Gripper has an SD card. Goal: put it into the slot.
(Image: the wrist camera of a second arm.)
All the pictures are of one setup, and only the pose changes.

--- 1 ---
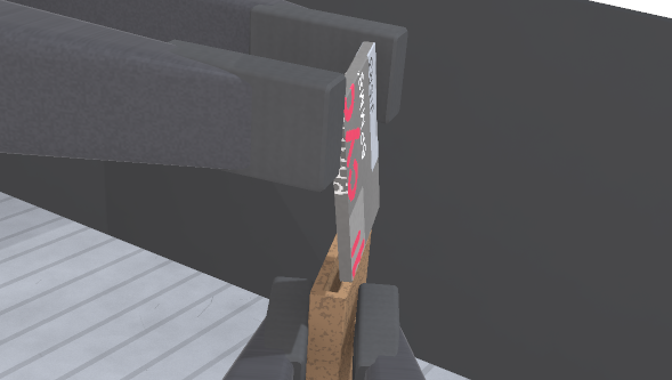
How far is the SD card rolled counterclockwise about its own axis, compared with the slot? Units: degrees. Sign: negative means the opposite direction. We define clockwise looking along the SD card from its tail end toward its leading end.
-1.8
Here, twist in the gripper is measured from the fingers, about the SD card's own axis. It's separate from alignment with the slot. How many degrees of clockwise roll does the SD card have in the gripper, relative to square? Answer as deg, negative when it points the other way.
-6.3
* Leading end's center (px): (361, 242)
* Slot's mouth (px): (343, 259)
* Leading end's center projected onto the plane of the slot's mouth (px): (356, 286)
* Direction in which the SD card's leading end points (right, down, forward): [-0.03, 0.80, 0.59]

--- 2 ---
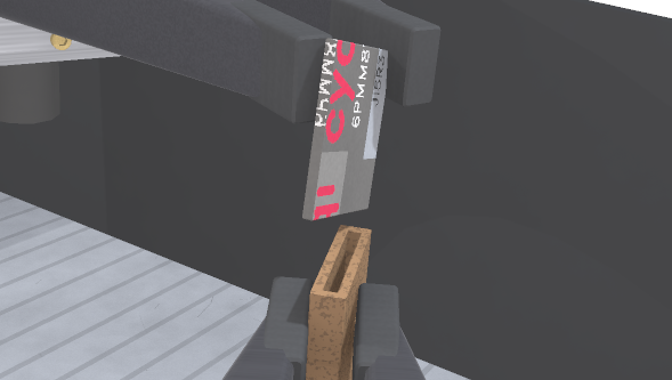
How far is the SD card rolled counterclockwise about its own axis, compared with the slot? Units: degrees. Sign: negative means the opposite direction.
-17.3
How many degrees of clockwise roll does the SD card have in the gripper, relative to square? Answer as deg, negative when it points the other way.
-26.4
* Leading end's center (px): (337, 213)
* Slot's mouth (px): (343, 259)
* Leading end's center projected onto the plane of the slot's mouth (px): (334, 243)
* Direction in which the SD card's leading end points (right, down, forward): [-0.17, 0.96, 0.23]

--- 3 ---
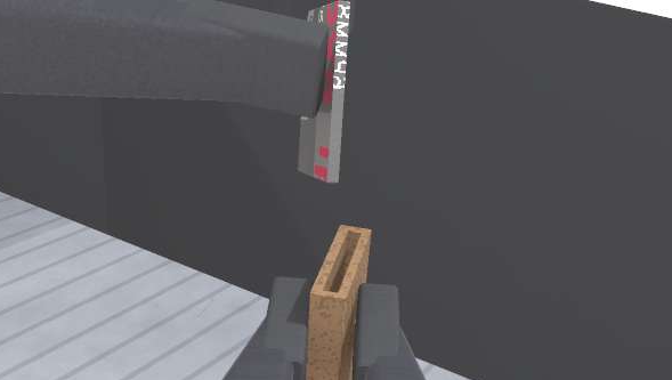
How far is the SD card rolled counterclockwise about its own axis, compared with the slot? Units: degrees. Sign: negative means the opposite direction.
25.0
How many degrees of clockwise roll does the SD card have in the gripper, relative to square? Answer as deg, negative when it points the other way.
-27.7
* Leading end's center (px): (316, 176)
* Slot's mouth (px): (343, 259)
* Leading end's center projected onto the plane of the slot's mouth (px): (313, 230)
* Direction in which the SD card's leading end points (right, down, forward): [-0.09, 0.98, 0.18]

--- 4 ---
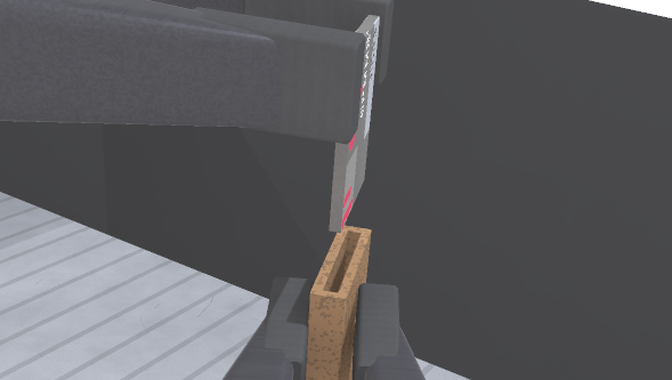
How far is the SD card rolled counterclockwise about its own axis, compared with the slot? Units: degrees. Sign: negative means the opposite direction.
0.0
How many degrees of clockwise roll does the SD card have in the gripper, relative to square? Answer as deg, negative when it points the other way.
0.0
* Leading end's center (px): (347, 204)
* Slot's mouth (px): (343, 259)
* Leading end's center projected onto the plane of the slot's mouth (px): (343, 259)
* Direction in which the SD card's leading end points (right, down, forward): [-0.14, 0.86, 0.48]

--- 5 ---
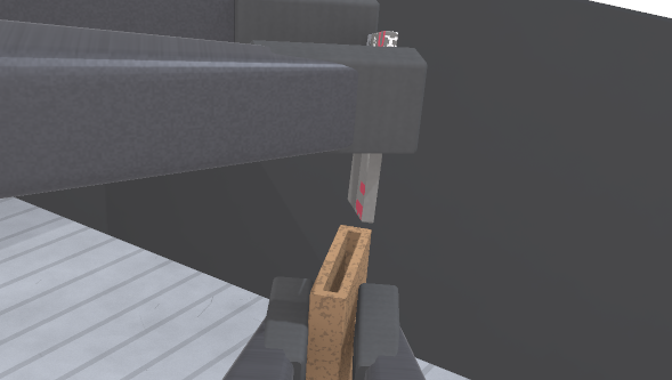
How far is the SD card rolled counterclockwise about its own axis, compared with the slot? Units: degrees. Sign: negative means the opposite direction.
14.6
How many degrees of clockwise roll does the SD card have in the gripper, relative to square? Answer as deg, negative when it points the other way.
7.8
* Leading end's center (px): (359, 211)
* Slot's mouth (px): (343, 259)
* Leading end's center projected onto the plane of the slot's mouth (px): (354, 261)
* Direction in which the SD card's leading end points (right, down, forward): [-0.15, 0.97, 0.21]

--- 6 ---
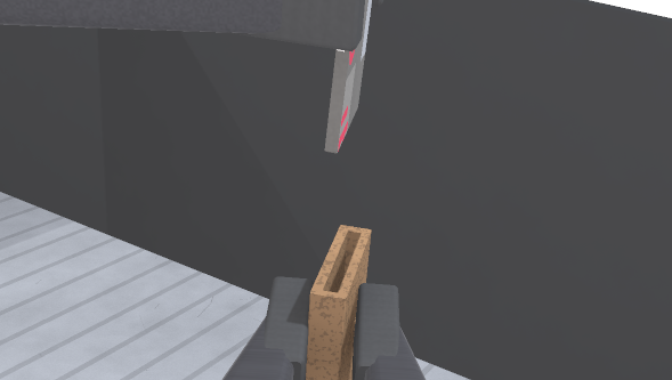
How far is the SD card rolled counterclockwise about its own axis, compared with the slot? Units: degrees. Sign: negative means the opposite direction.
1.9
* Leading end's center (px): (342, 128)
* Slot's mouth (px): (343, 259)
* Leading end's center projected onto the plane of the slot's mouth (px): (332, 257)
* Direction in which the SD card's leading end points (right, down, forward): [-0.18, 0.86, 0.49]

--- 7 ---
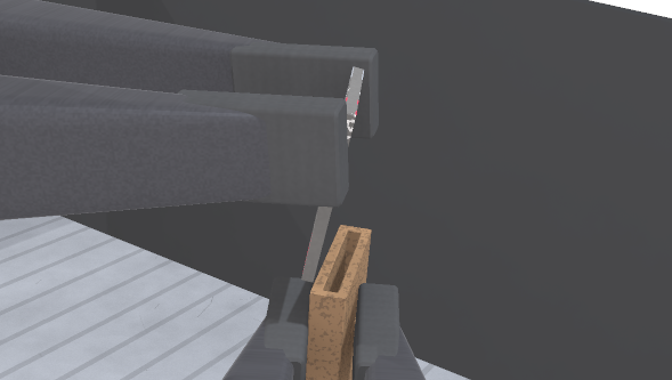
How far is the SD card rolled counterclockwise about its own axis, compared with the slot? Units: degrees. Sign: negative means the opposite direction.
6.7
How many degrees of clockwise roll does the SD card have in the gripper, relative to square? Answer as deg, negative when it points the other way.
-6.7
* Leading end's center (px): (314, 248)
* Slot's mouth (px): (343, 259)
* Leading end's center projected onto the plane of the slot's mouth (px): (313, 261)
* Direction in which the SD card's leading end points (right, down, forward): [-0.29, 0.83, 0.48]

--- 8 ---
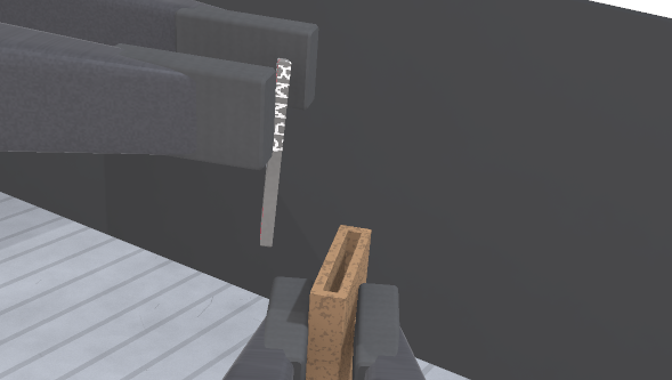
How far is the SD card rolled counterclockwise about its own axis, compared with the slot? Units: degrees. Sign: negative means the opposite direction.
14.1
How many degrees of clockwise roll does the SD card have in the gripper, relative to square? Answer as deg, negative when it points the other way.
-14.1
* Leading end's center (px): (266, 232)
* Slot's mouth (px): (343, 259)
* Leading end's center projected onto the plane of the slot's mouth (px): (265, 247)
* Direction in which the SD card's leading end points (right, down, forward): [-0.15, 0.96, 0.23]
